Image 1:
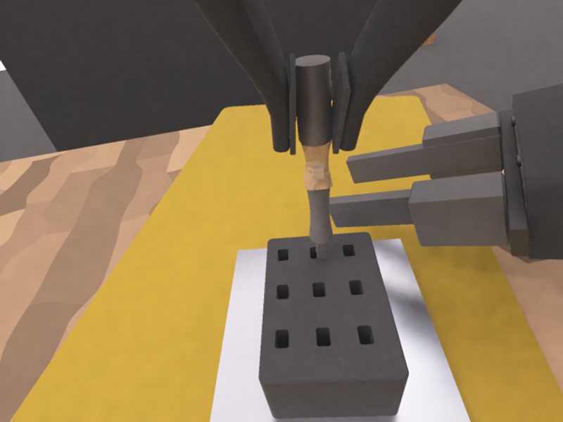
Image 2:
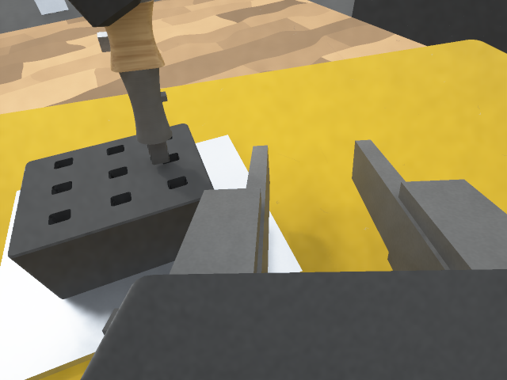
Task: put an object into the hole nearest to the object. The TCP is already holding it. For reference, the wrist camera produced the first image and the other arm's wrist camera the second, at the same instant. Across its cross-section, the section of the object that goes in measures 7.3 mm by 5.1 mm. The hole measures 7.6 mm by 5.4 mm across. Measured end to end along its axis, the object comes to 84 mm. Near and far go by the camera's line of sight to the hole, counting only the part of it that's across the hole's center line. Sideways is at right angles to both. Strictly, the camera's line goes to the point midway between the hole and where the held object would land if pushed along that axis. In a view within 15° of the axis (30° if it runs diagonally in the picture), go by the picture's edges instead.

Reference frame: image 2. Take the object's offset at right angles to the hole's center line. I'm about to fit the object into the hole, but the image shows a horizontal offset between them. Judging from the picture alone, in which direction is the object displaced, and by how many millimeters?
Left, 3.9 mm.
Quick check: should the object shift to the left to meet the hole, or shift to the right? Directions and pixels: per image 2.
It should shift to the right.
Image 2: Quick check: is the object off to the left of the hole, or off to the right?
It's off to the left.
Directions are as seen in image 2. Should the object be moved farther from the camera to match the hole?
Yes
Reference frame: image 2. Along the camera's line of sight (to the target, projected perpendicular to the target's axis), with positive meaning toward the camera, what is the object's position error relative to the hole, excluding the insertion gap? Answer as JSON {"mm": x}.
{"mm": 2.8}
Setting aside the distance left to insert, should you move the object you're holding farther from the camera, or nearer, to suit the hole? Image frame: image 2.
Farther
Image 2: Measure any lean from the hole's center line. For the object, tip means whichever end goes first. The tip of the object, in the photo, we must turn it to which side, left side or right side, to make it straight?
right
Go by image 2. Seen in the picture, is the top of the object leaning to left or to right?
right
